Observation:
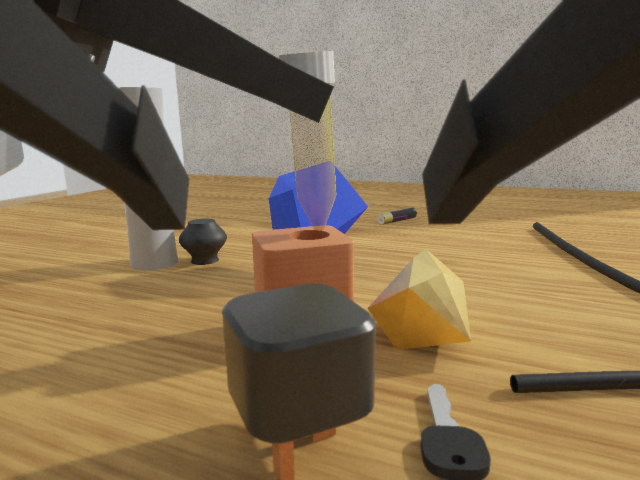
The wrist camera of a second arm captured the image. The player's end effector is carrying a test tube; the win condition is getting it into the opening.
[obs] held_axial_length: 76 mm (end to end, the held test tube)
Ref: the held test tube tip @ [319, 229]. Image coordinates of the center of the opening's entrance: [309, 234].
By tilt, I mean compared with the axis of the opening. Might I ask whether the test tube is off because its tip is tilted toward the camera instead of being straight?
No
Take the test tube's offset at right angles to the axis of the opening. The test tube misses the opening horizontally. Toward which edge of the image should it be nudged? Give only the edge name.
left
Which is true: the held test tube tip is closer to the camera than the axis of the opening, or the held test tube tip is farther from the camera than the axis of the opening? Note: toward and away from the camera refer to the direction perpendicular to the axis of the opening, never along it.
farther
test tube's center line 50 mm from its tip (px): [310, 118]
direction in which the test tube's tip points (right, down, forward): [0.08, 0.93, 0.36]
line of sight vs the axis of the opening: 75.7 degrees
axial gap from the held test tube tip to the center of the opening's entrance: 1.6 mm
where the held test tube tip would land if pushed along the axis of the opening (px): [319, 232]
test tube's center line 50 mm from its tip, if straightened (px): [317, 117]
